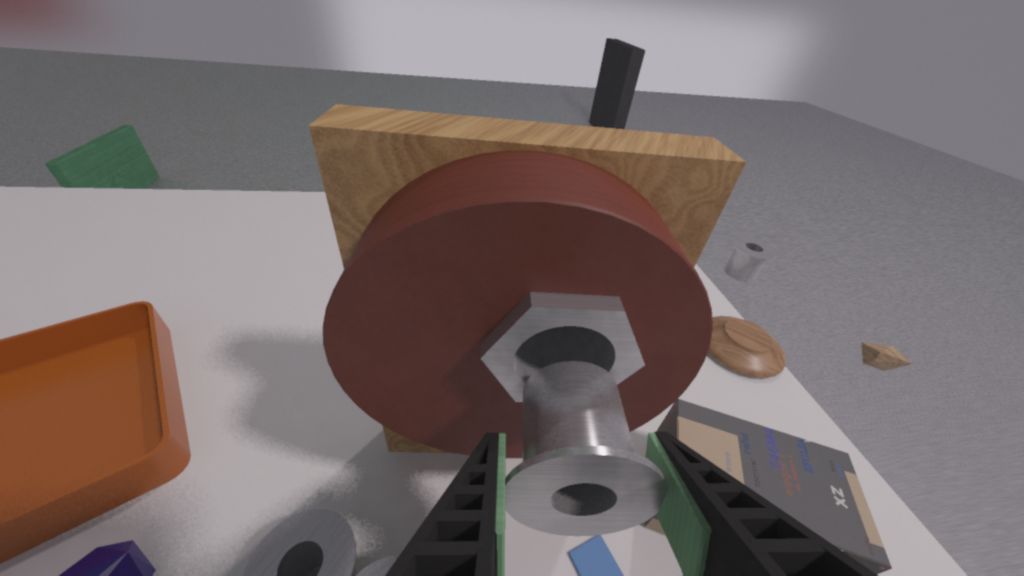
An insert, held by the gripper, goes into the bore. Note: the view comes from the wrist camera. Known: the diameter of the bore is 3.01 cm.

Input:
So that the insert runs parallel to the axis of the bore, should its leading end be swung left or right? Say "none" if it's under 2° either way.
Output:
none

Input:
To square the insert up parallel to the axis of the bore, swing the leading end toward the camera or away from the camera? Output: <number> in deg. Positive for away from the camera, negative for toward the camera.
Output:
-5

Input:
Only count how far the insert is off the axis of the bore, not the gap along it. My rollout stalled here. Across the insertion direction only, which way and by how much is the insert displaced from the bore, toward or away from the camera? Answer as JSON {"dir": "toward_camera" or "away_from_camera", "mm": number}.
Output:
{"dir": "away_from_camera", "mm": 14.5}

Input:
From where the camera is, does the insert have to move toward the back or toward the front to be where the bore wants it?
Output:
front
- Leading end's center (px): [569, 394]
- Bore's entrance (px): [564, 361]
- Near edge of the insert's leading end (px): [564, 361]
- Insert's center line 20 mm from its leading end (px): [577, 453]
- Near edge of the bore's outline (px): [558, 326]
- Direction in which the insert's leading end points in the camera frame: [0.02, -0.57, 0.82]
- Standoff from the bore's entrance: 1.5 mm
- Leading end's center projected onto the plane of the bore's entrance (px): [569, 390]
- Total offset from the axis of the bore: 14.5 mm
